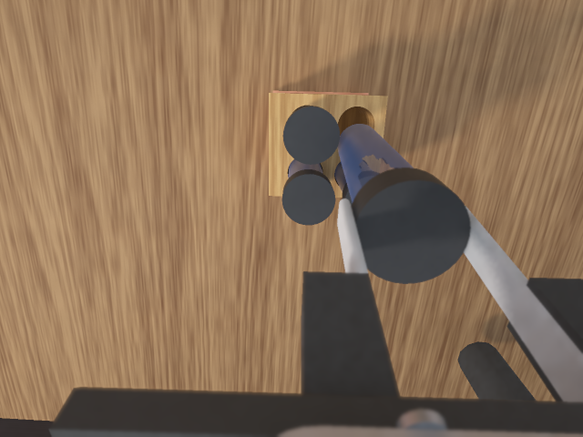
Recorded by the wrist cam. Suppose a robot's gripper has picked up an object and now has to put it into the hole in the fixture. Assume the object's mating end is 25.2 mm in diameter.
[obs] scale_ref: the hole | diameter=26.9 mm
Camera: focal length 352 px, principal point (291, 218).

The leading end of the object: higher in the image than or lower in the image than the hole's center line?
lower
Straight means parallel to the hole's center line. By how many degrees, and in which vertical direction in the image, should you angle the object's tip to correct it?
3° down
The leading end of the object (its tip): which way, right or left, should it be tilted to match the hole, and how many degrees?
Left, 3°
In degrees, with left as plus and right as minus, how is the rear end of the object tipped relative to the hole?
+3°
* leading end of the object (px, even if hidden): (358, 144)
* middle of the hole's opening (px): (356, 125)
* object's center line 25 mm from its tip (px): (363, 153)
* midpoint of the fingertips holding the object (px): (398, 213)
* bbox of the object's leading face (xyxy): [339, 125, 377, 163]
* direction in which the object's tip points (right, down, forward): [0.07, -0.38, 0.92]
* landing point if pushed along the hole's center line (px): (347, 135)
